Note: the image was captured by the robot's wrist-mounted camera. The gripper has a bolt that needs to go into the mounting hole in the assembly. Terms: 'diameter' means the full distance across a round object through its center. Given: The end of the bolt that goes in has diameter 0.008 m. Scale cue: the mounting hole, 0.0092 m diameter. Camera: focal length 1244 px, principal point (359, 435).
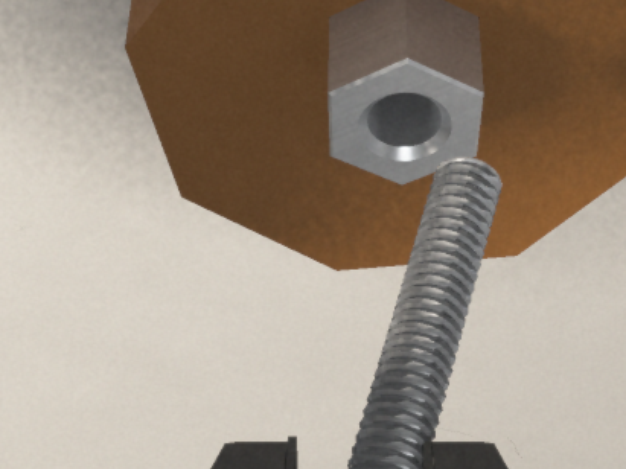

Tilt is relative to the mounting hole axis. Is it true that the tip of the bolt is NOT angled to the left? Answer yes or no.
yes
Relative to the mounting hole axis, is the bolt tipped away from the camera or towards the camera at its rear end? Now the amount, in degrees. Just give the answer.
3° away
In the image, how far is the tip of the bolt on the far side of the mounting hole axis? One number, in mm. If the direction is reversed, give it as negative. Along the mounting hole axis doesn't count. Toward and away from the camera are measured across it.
-4
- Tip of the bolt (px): (468, 177)
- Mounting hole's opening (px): (404, 127)
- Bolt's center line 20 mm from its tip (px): (427, 322)
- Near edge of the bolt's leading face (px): (468, 155)
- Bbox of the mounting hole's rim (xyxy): [367, 100, 441, 153]
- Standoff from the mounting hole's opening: 12 mm
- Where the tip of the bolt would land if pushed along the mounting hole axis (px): (464, 99)
